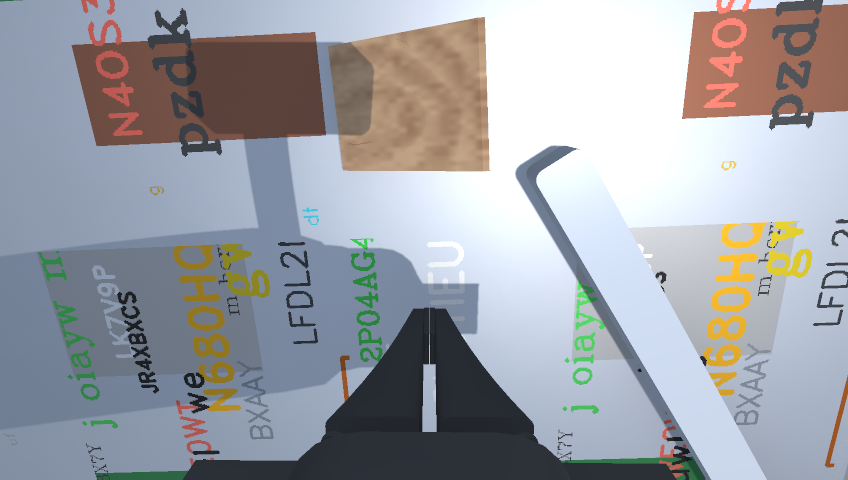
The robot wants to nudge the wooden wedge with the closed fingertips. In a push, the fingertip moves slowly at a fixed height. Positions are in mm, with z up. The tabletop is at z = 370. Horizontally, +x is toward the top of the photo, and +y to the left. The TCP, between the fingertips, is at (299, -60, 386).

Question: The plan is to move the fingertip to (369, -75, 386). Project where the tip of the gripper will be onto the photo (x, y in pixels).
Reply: (474, 130)

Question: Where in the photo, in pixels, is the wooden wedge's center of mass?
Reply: (425, 103)

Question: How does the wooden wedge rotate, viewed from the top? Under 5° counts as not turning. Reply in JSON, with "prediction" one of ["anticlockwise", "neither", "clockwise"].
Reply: {"prediction": "anticlockwise"}
